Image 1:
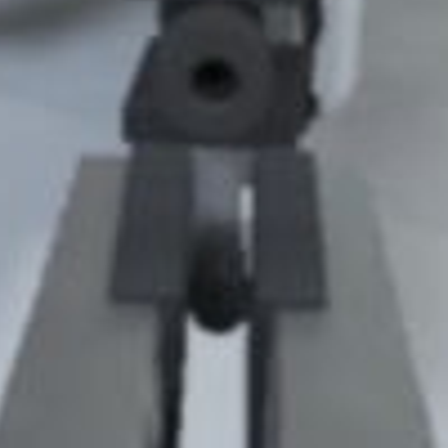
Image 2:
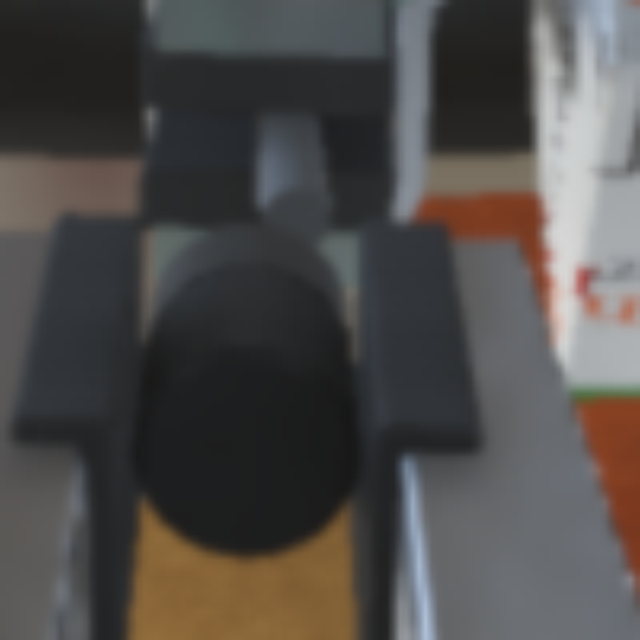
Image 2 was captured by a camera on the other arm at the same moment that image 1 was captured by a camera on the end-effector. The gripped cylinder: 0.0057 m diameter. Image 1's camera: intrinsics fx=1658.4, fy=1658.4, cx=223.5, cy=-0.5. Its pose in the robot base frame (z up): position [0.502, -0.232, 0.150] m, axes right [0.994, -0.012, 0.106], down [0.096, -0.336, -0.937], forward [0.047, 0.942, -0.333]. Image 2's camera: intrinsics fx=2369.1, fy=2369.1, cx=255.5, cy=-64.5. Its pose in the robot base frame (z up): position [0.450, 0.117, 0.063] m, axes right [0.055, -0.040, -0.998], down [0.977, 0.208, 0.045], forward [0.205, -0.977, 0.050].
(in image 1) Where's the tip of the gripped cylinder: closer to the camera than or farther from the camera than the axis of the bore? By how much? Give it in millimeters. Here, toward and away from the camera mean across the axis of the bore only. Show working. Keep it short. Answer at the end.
Image 1: tip at [215, 184], bore at [214, 84]
Image 2: tip at [296, 221], bore at [249, 318]
Let g be the gap along the axis, d the offset away from image 1's camera, and s the offset to the right in image 1
s ≈ -0.2 mm
In image 1 it looks 11.0 mm out along the axis: 0.35 g + 0.94 d = 11.0
In image 2 it looks 7.8 mm out along the axis: 0.36 g - 0.05 d - 0.93 s = 7.8
Solving: g = 21.7 mm, d = 3.6 mm
Answer: Farther, 3.6 mm

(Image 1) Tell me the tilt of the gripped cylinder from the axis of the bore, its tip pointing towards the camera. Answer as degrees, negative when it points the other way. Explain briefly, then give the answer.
Tip at [215, 184]
20 mm back along its center line: [217, 264]
If it were straight, that would be at [217, 266]
The difference has a component of 2.8 px closer to the camera
At about 9.15 px/mm, that's 2.8 / 9.15 = 0.3 mm
Its tail end leans asin(0.3 / 20) = 1° that way, so its tip points farther from the camera
Answer: -1

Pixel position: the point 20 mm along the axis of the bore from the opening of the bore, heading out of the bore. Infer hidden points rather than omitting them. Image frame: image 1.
[215, 147]

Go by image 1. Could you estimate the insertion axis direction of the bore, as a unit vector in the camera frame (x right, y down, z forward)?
[-0.02, -0.30, 0.95]

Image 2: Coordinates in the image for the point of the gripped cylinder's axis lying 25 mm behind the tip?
[288, 133]

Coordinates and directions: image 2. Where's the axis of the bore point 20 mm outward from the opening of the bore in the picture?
[251, 227]

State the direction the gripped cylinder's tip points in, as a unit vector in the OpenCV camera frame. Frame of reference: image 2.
[0.01, 0.21, -0.98]

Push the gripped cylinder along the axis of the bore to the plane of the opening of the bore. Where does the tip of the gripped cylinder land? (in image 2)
[299, 319]

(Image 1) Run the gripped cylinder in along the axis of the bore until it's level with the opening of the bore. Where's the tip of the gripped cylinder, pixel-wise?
[213, 111]

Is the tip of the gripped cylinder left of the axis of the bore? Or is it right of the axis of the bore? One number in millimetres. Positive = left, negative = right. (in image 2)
-3.6

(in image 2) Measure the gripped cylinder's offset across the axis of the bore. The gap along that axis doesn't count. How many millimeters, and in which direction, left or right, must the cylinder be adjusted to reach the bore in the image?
3.6 mm, left
